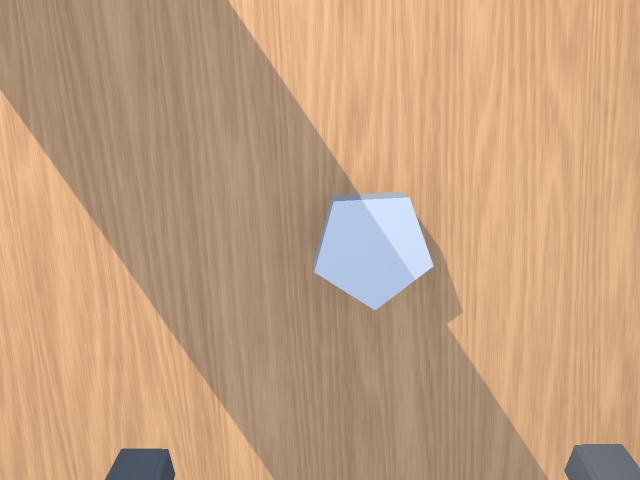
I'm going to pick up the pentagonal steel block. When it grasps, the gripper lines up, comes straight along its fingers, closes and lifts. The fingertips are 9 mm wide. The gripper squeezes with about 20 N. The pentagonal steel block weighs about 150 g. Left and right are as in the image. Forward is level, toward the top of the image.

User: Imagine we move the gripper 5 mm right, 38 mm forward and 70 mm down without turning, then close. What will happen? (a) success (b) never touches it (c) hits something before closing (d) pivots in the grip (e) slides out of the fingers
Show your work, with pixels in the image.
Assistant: Open fingertips: (241, 235) and (492, 232)
Their height above the table: 9 mm
Way in: clear.
The fingers overlap it by 12 mm from their tips.
Width at the pads: 38 mm
Once gripped, the pads press on it about 20° from head-on.
Weight: about 150 g
Center of mass: (370, 244)
The pads can hold that.
Answer: a
